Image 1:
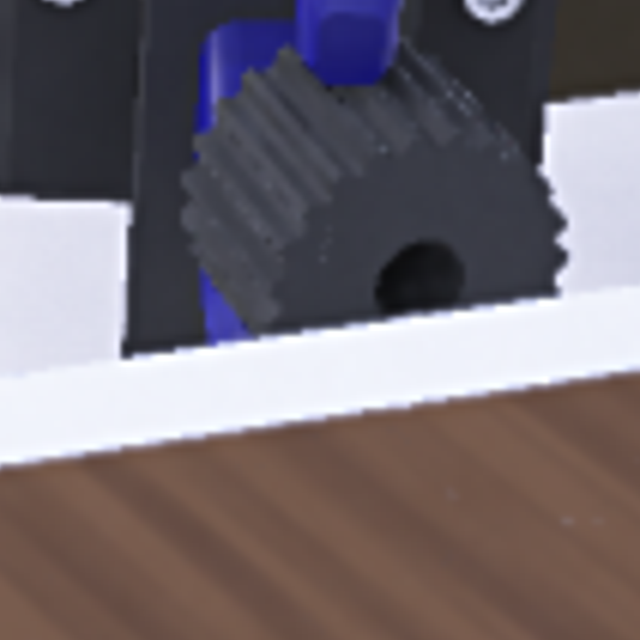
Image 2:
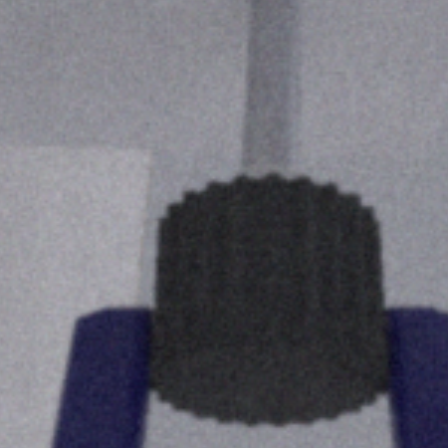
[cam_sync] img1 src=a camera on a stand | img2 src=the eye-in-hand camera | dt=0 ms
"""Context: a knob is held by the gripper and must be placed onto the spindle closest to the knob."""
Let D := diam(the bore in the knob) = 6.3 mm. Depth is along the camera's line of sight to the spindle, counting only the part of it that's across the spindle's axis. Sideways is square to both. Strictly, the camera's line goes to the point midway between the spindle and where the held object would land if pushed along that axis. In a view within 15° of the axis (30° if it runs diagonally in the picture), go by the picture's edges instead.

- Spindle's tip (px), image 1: [407, 358]
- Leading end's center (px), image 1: [420, 284]
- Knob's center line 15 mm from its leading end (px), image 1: [331, 179]
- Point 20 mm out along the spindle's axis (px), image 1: [285, 224]
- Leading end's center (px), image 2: [269, 232]
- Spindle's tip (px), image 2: [269, 179]
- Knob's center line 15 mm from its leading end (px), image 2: [269, 381]
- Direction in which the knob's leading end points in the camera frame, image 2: [0.00, -0.89, 0.46]
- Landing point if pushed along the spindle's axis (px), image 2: [272, 154]
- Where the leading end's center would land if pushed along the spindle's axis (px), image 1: [476, 343]
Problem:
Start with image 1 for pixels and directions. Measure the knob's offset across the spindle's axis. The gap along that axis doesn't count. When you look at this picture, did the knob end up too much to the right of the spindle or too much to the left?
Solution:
right
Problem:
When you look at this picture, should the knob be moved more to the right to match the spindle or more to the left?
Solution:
left
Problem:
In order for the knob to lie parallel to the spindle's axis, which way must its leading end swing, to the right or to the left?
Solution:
Right
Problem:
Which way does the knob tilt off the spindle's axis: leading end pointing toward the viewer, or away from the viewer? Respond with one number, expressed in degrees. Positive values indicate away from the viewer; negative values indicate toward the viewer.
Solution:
1
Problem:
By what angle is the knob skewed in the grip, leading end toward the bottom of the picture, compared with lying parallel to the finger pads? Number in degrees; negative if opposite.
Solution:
0
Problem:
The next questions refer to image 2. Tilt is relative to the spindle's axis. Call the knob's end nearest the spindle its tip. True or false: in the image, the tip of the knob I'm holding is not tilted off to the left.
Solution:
False
